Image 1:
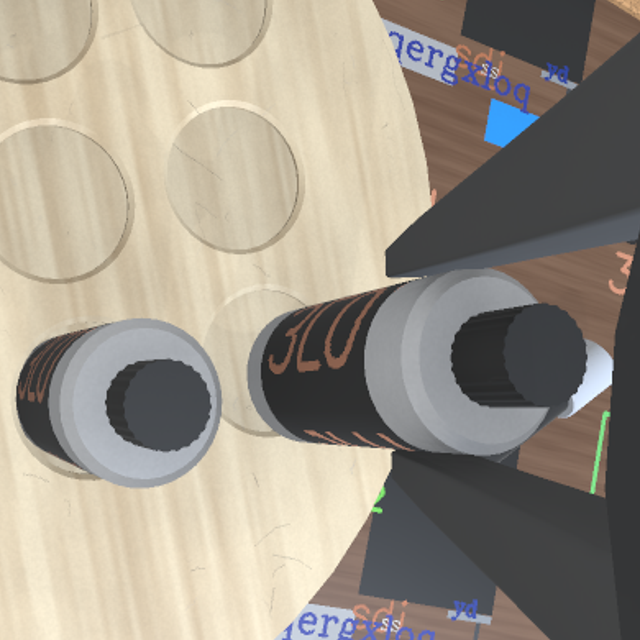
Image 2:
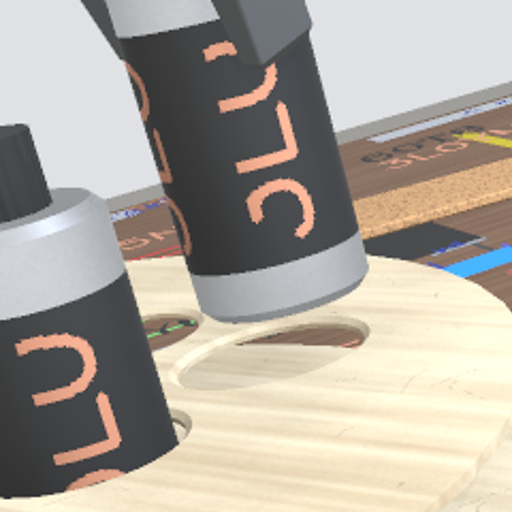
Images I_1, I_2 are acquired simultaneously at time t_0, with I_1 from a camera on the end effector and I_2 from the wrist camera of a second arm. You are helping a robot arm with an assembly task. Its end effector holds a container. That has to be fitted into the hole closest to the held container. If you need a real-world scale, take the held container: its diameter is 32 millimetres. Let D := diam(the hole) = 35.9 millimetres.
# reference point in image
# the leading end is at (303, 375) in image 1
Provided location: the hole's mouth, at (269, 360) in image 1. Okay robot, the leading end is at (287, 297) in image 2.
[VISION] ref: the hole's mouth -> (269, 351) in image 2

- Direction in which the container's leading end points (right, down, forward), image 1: [-0.30, 0.06, 0.95]
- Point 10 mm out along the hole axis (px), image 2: (256, 300)
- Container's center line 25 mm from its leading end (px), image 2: (250, 163)
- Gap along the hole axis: 9.4 mm
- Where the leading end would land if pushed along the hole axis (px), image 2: (300, 345)
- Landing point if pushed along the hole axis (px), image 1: (285, 375)
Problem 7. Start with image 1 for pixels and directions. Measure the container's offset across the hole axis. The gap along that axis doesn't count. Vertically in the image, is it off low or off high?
Low
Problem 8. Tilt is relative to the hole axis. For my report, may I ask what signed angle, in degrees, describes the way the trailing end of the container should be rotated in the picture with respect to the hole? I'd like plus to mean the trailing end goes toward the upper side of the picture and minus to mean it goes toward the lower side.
-2°
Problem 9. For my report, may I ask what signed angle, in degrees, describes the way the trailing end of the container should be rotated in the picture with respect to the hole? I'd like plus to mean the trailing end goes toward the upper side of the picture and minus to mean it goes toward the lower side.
-2°
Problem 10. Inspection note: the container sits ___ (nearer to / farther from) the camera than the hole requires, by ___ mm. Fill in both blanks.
Farther from, 4.3 mm
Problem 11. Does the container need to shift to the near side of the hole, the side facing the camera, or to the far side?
near
